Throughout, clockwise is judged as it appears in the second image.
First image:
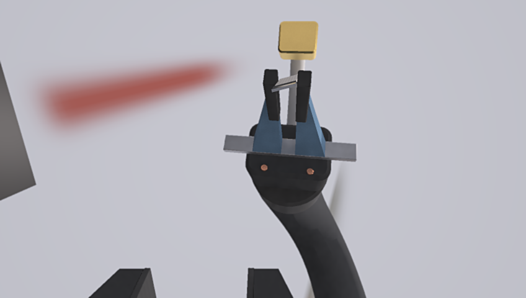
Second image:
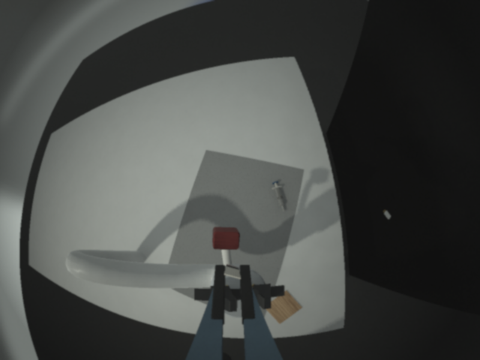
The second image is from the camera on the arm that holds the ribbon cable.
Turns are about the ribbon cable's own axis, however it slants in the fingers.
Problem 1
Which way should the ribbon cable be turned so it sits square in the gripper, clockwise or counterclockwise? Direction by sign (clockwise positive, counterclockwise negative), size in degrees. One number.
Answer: -17
